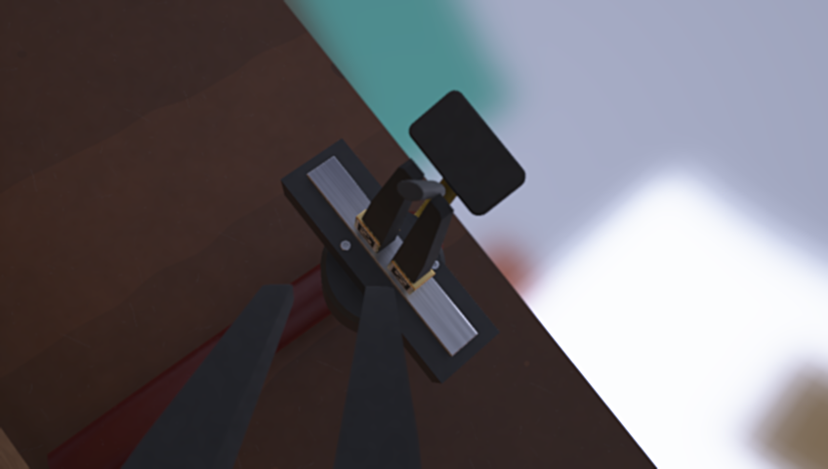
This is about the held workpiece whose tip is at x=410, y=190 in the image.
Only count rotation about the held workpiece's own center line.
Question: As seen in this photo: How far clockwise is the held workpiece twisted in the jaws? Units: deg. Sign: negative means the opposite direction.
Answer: -28

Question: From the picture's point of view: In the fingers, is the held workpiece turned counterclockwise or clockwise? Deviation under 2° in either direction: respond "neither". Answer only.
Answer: counterclockwise
